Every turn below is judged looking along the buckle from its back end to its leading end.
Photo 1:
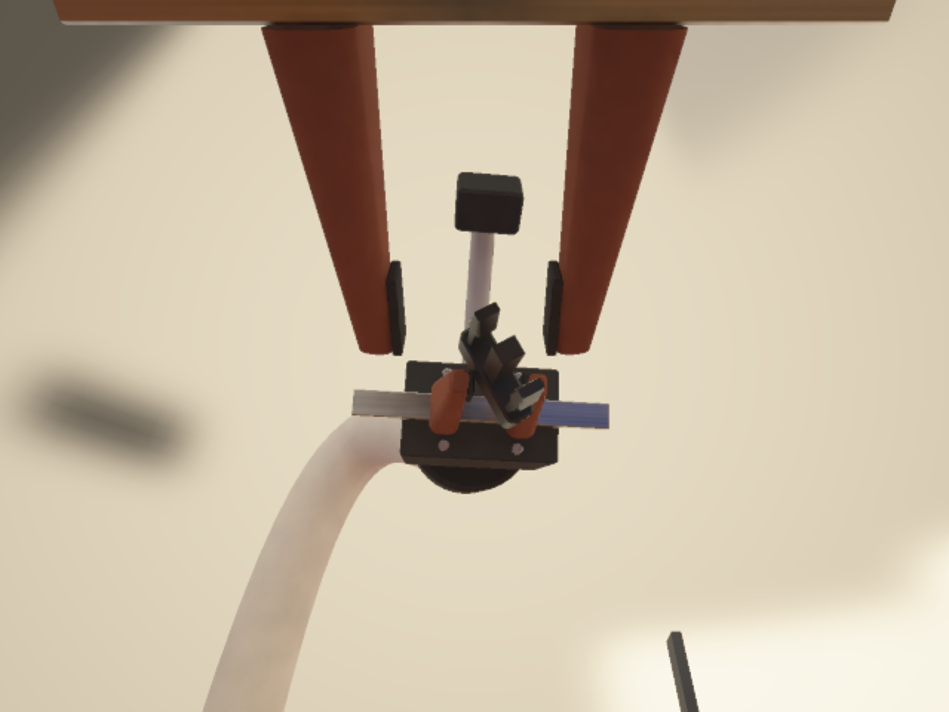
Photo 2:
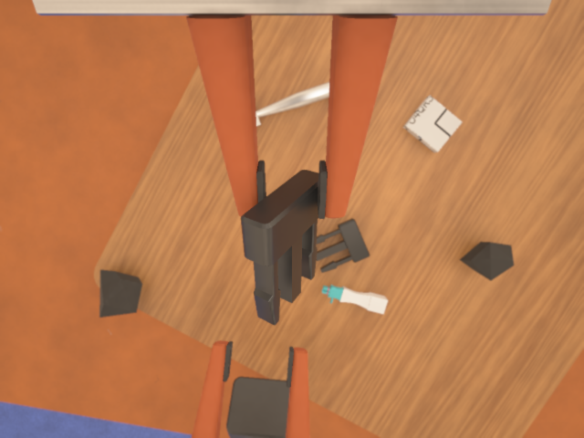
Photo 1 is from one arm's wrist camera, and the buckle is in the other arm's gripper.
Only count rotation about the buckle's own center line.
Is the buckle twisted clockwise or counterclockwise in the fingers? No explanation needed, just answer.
Clockwise

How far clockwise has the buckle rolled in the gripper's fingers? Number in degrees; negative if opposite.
31

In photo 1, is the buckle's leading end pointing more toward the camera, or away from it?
Toward
